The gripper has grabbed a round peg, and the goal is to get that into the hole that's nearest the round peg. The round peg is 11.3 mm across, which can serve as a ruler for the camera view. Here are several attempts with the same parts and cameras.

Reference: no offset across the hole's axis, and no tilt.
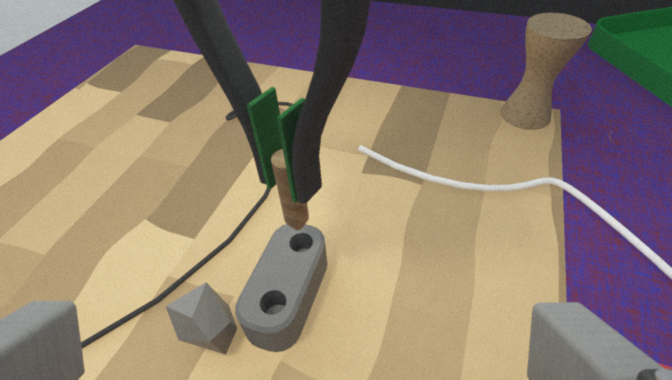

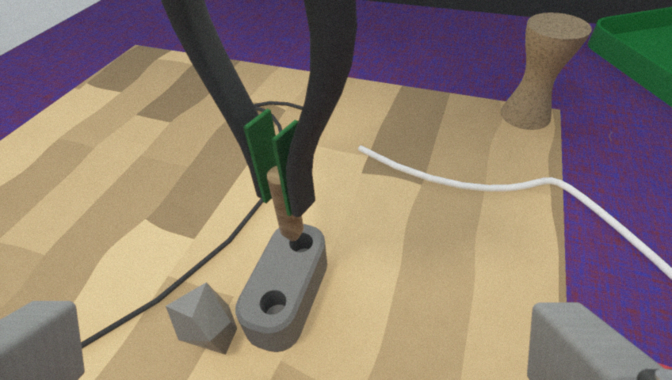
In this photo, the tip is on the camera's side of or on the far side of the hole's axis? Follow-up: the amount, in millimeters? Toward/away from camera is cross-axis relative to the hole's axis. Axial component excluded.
2 mm to the far side

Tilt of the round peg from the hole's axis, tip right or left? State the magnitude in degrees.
0°

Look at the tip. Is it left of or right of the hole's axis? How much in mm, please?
3 mm left
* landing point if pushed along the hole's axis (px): [294, 239]
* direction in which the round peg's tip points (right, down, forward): [0.04, 0.68, 0.73]
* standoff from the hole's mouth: 2 mm

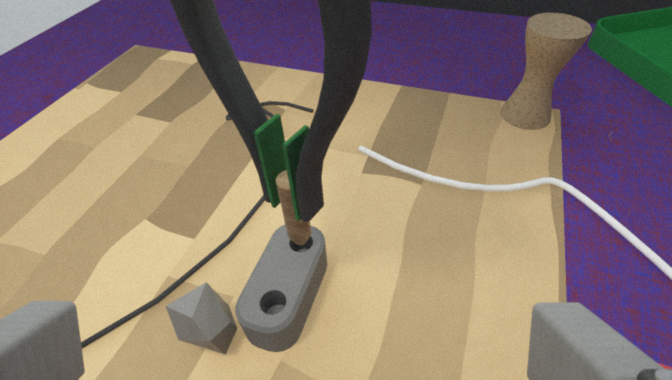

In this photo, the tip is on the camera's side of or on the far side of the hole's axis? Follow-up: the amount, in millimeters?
0 mm

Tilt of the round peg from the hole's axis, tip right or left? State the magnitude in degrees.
0°

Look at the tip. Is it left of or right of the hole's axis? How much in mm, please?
0 mm
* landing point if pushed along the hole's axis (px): [301, 242]
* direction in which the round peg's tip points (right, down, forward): [0.04, 0.68, 0.73]
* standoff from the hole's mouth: 1 mm

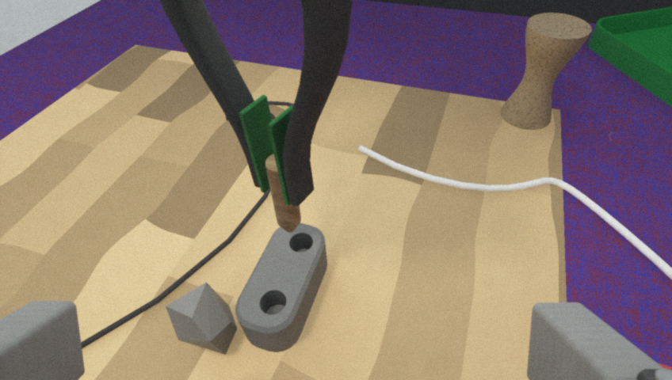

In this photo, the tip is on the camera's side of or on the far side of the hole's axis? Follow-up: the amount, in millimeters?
4 mm to the far side

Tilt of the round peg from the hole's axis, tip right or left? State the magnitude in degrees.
1° left

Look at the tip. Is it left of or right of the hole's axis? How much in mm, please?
4 mm left
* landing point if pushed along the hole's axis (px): [292, 238]
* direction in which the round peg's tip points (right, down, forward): [0.02, 0.69, 0.72]
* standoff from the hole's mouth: 8 mm

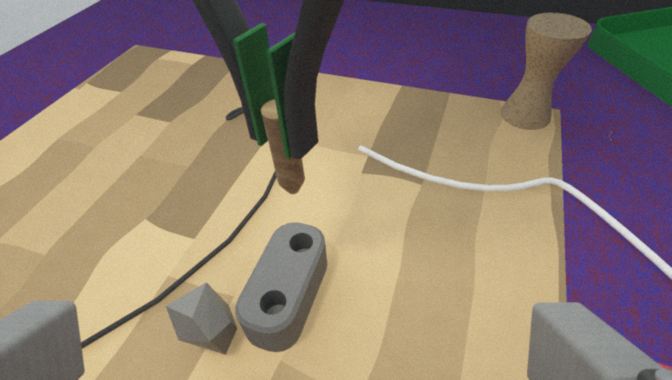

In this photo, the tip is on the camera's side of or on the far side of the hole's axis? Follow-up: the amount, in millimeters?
2 mm to the far side

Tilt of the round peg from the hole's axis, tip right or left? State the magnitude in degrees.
1° right

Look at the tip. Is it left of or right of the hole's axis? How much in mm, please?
1 mm right
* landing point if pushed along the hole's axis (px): [301, 238]
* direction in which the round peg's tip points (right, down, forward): [0.05, 0.66, 0.75]
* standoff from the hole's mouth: 34 mm

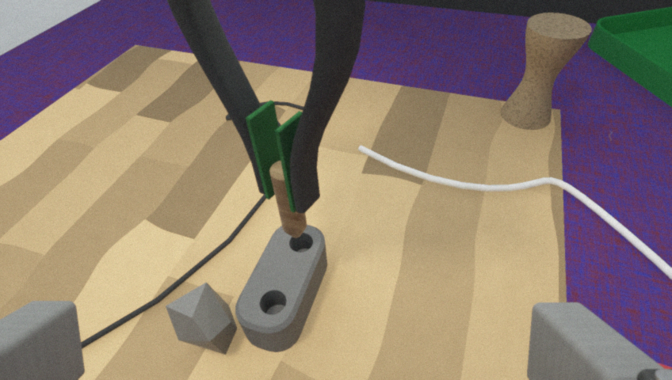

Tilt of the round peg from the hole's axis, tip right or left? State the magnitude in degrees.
0°

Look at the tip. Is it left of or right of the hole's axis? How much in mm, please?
2 mm left
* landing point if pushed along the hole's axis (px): [297, 242]
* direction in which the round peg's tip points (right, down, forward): [0.04, 0.67, 0.74]
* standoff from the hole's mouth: 7 mm

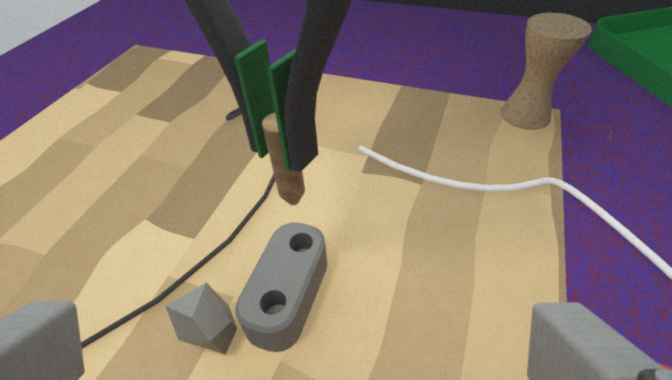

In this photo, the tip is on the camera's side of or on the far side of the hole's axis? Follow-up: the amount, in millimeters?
0 mm

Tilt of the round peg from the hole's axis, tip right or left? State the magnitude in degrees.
1° right

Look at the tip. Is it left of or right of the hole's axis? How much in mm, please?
0 mm
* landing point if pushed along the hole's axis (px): [301, 242]
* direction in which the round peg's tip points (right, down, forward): [0.05, 0.67, 0.74]
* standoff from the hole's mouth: 30 mm

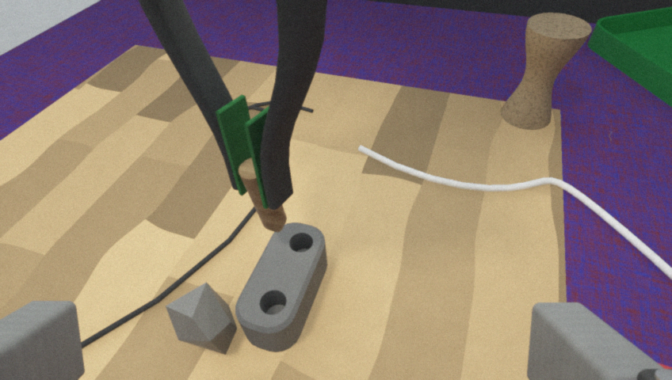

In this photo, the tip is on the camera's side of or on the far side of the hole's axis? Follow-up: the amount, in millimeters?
4 mm to the far side

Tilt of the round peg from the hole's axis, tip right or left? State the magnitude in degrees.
5° right

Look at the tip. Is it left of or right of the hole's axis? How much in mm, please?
9 mm left
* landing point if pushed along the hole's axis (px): [280, 240]
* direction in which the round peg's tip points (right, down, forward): [0.12, 0.62, 0.78]
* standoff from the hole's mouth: 10 mm
